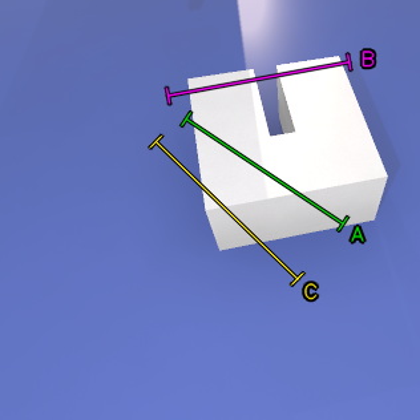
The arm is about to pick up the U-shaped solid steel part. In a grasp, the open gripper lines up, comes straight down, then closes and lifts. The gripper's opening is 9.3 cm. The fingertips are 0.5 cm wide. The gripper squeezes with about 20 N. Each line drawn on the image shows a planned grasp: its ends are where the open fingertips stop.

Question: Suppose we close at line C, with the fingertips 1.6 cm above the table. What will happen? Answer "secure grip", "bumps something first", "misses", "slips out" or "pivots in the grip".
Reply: slips out
